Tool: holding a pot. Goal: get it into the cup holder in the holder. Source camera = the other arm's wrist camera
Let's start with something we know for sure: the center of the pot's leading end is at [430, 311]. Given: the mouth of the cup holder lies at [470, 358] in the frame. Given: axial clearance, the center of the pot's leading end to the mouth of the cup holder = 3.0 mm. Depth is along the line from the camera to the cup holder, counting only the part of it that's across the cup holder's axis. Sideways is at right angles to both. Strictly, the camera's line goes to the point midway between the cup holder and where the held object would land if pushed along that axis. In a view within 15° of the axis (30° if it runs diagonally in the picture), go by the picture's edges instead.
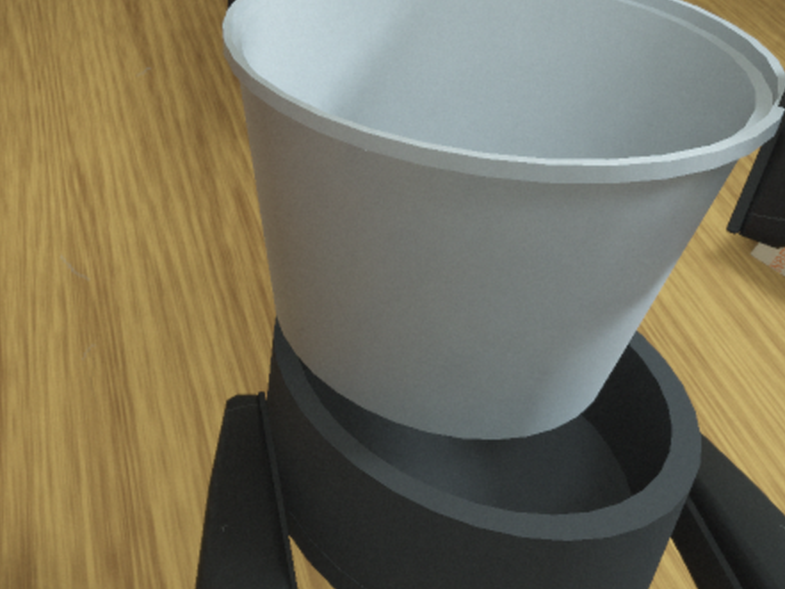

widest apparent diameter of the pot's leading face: 342 px
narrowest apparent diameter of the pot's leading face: 204 px
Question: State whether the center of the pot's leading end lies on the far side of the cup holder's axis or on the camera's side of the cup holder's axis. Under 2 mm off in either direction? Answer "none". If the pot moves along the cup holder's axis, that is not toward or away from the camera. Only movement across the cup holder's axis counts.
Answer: far side
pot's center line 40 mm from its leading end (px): [469, 72]
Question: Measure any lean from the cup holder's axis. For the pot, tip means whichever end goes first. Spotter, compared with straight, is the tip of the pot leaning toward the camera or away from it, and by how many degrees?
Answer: Away from the camera, 2°
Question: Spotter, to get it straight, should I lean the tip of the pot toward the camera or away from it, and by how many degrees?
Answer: Toward the camera, 2°
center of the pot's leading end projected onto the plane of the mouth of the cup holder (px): [427, 326]
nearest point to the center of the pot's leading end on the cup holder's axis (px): [474, 342]
